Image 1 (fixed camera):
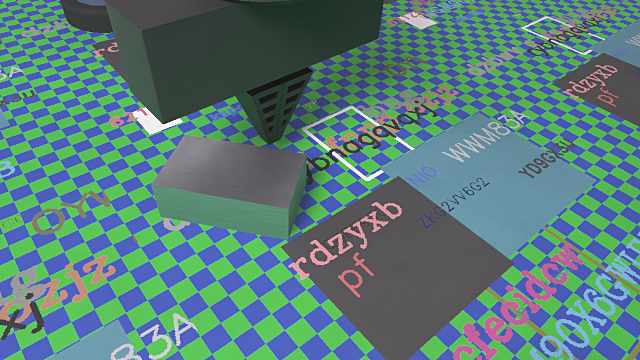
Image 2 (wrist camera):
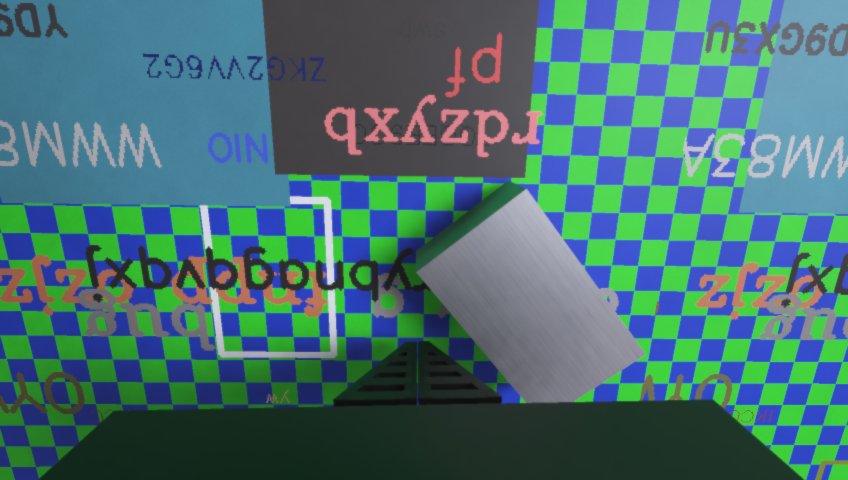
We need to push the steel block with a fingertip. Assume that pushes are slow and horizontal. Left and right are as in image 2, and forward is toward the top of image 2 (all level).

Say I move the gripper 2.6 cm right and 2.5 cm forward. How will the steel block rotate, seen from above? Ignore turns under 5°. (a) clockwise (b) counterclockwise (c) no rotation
a

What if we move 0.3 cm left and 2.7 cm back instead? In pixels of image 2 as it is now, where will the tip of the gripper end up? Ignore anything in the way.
(409, 412)

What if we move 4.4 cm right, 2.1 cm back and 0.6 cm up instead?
(532, 409)

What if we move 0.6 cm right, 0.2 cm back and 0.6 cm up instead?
(433, 366)
